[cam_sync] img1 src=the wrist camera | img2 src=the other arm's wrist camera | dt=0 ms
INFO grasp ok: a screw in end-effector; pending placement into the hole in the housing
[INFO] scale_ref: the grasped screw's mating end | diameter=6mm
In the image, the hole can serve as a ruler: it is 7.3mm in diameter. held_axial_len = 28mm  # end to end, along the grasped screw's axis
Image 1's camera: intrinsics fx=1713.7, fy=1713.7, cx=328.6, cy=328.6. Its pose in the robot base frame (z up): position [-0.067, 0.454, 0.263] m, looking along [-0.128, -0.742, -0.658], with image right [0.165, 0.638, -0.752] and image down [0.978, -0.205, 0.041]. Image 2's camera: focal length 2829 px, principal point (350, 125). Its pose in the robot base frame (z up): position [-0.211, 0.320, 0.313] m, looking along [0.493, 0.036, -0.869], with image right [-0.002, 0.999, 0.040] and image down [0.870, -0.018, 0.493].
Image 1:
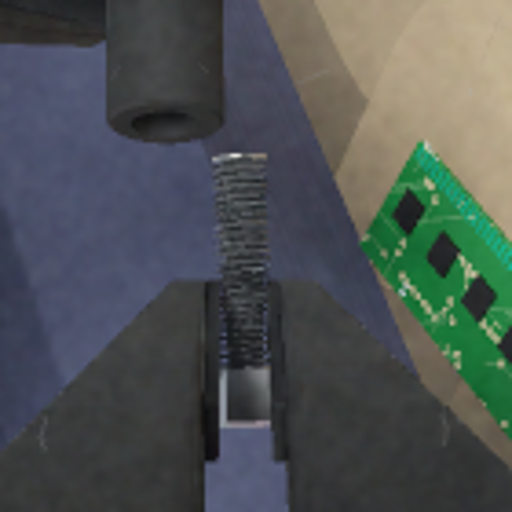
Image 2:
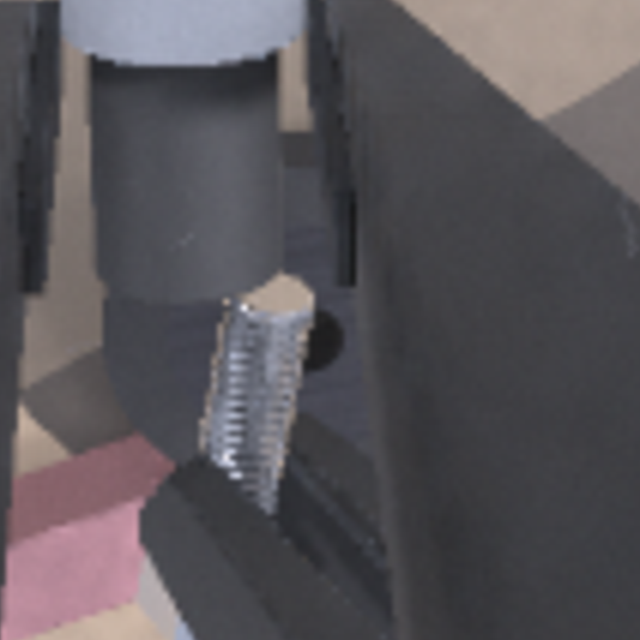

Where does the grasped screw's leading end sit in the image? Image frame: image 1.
(239, 156)
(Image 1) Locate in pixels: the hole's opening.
(165, 124)
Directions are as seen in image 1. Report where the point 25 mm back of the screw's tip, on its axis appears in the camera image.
(246, 400)
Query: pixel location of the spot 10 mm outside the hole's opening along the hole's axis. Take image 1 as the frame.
(166, 216)
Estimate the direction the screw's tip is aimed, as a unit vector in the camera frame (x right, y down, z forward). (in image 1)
[-0.03, -1.00, 0.02]
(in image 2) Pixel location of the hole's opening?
(189, 269)
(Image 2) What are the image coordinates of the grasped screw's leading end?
(272, 291)
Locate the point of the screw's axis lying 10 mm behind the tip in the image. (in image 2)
(248, 414)
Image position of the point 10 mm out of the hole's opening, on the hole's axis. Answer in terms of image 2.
(192, 409)
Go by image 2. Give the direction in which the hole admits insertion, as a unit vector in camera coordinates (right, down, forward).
[0.00, -0.94, -0.33]
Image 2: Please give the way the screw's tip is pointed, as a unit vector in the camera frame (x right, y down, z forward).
[0.17, -0.87, -0.45]
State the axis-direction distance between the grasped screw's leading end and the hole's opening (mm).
4 mm
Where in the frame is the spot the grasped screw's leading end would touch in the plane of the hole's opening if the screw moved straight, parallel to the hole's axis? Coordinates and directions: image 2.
(271, 237)
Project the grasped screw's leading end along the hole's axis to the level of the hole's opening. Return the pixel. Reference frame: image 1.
(239, 120)
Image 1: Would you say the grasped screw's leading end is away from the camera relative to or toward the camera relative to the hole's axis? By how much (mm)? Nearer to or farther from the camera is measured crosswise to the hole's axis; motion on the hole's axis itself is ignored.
toward, 1 mm
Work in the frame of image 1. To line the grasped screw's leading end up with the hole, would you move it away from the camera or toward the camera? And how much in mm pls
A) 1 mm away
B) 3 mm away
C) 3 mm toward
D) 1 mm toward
A
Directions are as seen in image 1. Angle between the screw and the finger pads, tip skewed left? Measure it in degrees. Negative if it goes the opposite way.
1
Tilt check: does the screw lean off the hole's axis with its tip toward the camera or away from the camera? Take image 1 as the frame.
toward
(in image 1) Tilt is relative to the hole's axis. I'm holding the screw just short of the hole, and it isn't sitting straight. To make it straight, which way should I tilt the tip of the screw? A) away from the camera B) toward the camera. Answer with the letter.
A
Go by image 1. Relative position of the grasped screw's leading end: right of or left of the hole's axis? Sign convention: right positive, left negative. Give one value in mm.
8
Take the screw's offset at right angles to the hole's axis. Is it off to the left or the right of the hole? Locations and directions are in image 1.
right
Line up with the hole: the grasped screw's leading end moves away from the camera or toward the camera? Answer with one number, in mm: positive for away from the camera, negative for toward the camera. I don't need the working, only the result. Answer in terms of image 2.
-5
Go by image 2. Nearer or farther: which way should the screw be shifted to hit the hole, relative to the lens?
Nearer
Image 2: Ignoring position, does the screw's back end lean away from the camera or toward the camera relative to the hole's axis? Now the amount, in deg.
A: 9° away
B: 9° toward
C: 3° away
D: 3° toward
A
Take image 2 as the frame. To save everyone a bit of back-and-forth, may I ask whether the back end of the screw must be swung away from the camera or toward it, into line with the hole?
Toward
